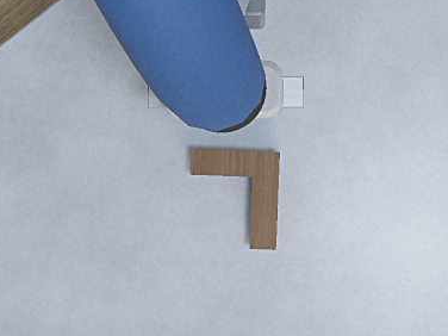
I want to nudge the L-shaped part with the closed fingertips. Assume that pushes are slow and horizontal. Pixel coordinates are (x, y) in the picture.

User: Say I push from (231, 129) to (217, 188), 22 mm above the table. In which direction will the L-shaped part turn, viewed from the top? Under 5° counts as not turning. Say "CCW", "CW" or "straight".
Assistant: CCW
